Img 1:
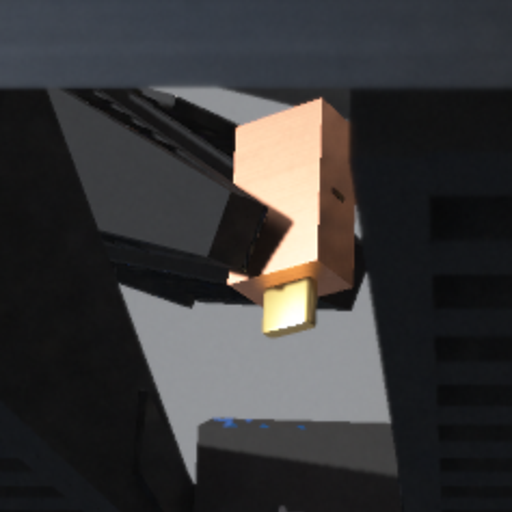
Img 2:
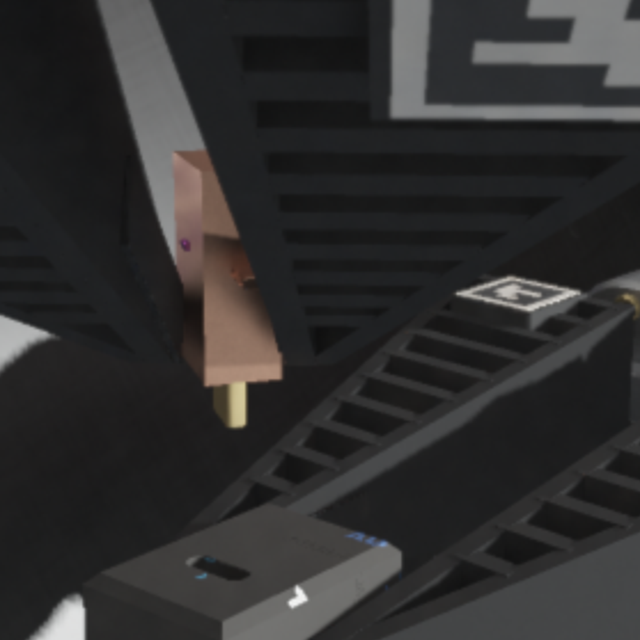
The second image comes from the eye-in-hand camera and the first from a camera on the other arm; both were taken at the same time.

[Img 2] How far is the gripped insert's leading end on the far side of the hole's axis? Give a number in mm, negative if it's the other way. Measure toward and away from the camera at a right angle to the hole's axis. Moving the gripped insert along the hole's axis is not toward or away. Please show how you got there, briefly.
Img 2: tip at (229, 416), hole at (218, 568)
Img 1: tip at (289, 330), hole at (311, 476)
Let g be the gap along the axis, d the offset away from img 2's camera, and s the offset to the right in img 2
s ≈ 1.2 mm
In img 2 it looks 16.1 mm out along the axis: 0.91 g + 0.41 d = 16.1
In img 1 it looks -3.2 mm across the axis (right is positive): 0.66 d - 0.75 s = -3.2
Solving: g = 19.3 mm, d = -3.5 mm
Final answer: -3.5
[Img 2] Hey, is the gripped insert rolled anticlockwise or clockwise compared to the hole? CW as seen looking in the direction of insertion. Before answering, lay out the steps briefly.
Across its tip, its midline runs from (219, 417) to (238, 415)
Matched to the hole, that would run from (222, 419) to (235, 414)
So it's rolled about 33° clockwise
Final answer: Clockwise
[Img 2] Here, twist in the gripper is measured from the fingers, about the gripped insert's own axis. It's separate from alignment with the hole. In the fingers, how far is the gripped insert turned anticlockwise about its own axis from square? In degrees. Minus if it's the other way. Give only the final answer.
20
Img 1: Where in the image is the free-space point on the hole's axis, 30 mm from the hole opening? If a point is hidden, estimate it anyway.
(318, 243)
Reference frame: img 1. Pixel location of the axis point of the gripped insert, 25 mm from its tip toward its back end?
(295, 149)
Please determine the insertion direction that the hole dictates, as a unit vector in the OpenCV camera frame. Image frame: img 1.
[0.00, 0.97, -0.25]
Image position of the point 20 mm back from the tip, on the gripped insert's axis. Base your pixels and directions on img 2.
(225, 235)
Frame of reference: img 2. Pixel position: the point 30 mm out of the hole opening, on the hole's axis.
(218, 311)
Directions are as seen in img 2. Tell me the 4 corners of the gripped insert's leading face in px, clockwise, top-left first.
(212, 407), (230, 405), (246, 426), (227, 428)
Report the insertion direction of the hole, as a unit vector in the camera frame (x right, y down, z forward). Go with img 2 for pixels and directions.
[-0.03, 0.96, 0.26]
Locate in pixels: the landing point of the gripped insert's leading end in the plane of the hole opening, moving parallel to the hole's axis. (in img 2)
(228, 580)
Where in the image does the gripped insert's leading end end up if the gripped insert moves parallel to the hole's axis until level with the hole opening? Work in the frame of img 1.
(283, 480)
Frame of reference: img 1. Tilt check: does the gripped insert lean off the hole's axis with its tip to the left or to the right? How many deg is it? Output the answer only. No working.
0 degrees
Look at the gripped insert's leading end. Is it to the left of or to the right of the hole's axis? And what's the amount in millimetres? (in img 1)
Left, 3.2 mm
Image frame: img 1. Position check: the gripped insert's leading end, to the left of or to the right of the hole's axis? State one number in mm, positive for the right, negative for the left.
-3.2
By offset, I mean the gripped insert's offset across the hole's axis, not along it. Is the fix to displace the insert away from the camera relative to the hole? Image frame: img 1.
No
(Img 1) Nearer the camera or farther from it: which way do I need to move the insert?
Nearer the camera.
